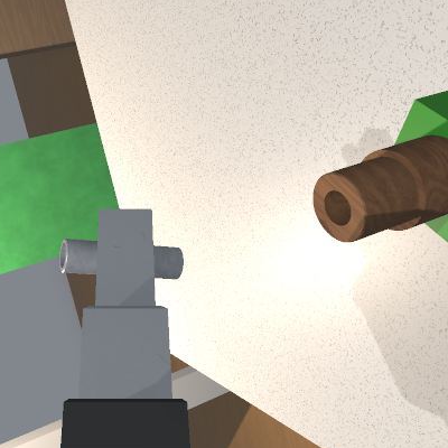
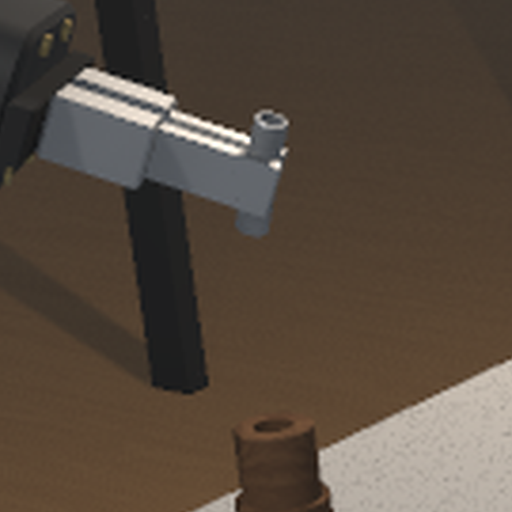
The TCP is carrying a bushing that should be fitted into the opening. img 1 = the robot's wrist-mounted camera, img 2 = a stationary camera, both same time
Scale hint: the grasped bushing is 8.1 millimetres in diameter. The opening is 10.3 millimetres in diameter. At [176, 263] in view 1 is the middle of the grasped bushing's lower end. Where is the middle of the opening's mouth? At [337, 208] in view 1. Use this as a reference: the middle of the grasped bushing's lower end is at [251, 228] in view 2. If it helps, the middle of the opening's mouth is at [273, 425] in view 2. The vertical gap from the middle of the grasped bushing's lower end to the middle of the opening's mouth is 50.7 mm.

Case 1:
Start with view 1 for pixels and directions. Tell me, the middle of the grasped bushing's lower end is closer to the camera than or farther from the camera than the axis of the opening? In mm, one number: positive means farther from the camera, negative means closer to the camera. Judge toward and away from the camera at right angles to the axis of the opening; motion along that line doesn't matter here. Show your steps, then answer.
View 1: tip at [176, 263], opening at [337, 208]
View 2: tip at [251, 228], opening at [273, 425]
Let g be the gap along the axis, d the offset away from view 1's camera, and s the offset downward in view 1
s ≈ 0.1 mm
In view 1 it looks 40.5 mm out along the axis: 0.77 g + 0.63 d = 40.5
In view 2 it looks 1.0 mm across the axis (right is positive): 0.54 d - 0.84 s = 1.0
Solving: g = 51.0 mm, d = 2.0 mm
Answer: 2.0
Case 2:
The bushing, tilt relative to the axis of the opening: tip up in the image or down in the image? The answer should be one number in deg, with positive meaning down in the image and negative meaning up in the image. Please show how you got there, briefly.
Tip at [176, 263]
20 mm back along its center line: [101, 258]
If it were straight, that would be at [104, 288]
The difference has a component of 29.2 px up in the image
At about 4.13 px/mm, that's 29.2 / 4.13 = 7.1 mm
Its rear end leans asin(7.1 / 20) = 21° that way, so its tip points down in the image
Answer: 21
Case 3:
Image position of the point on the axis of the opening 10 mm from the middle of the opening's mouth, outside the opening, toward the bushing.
[308, 217]
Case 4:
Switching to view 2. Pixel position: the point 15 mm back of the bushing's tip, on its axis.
[261, 173]
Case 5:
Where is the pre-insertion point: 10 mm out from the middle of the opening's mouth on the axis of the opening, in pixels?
[268, 388]
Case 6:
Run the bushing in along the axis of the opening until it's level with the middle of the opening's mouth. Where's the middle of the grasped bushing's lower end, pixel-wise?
[277, 422]
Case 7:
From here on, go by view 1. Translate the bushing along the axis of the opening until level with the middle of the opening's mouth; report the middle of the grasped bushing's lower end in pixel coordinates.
[332, 210]
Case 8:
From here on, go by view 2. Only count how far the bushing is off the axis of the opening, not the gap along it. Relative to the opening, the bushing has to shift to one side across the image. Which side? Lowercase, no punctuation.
left
